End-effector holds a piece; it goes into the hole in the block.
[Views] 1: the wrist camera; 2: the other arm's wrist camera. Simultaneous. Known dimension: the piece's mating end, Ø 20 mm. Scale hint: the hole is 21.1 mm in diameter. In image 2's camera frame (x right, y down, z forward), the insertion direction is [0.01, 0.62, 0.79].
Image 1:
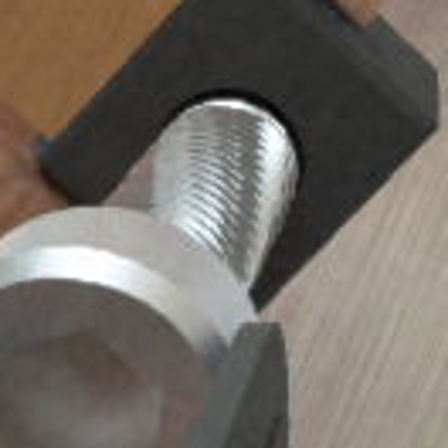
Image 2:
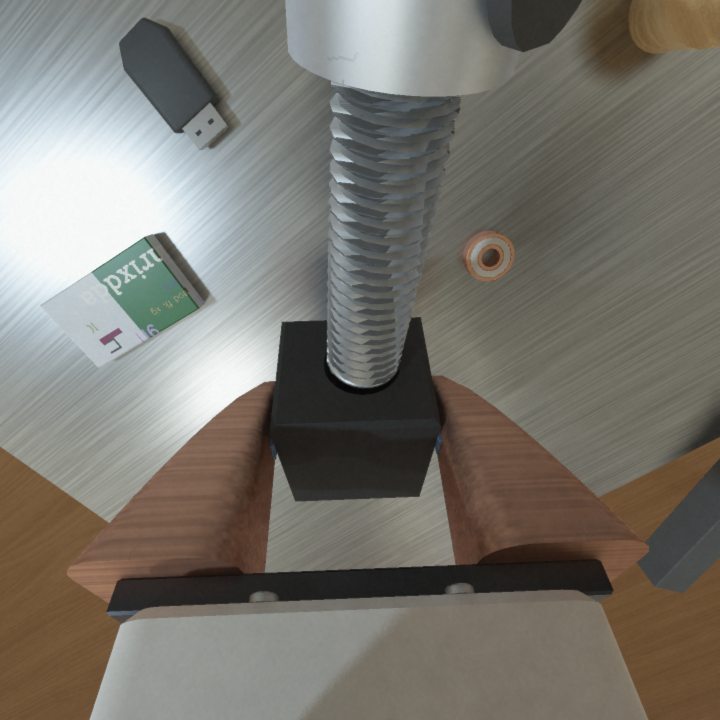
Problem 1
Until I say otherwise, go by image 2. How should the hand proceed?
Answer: Swing the piece's tail end 4.2° left, pivoting on its tip. Then slide it straight in.
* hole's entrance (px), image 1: [228, 163]
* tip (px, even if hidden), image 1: [228, 167]
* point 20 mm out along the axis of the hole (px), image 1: [209, 197]
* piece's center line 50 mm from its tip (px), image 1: [149, 292]
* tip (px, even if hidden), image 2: [363, 359]
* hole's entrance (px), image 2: [362, 362]
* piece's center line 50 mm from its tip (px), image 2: [385, 182]
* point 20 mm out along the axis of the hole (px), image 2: [362, 309]
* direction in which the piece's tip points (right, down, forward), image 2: [-0.06, 0.62, 0.78]
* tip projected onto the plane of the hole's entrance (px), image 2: [363, 361]
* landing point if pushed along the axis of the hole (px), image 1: [228, 166]
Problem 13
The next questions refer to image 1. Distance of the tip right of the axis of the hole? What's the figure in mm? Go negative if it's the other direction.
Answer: 0.0
